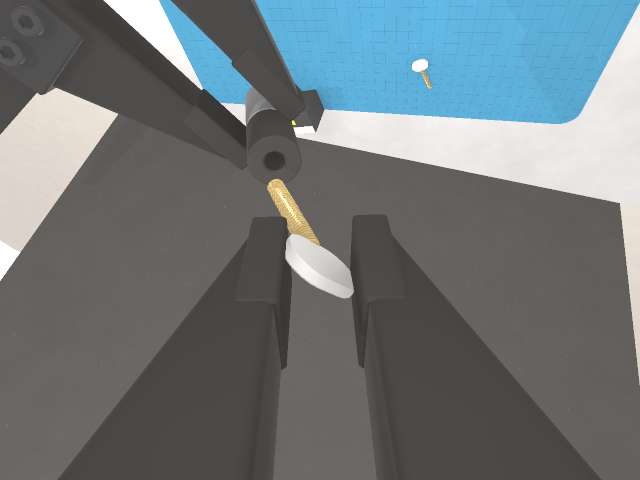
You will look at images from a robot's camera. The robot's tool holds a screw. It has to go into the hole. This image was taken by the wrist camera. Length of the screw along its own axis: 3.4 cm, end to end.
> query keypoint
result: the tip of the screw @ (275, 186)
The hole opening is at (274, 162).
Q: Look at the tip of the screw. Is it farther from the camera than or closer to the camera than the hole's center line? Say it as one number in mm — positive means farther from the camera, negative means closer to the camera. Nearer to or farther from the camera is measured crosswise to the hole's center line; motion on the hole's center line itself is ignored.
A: 2.8
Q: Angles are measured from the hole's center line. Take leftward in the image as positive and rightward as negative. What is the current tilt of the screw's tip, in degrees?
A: 12°
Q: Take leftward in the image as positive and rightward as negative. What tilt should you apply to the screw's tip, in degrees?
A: -12°
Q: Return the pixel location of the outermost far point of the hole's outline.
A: (276, 171)
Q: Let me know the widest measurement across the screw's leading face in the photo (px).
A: 17
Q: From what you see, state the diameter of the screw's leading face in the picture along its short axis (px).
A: 14
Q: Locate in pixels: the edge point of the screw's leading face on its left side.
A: (267, 188)
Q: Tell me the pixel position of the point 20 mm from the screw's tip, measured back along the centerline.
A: (304, 237)
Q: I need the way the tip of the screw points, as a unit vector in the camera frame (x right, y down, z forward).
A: [-0.36, -0.59, 0.73]
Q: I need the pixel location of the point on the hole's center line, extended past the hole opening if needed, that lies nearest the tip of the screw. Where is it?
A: (276, 175)
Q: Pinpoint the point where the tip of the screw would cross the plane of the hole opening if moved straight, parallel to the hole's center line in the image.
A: (273, 173)
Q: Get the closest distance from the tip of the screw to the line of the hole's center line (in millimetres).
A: 2.9
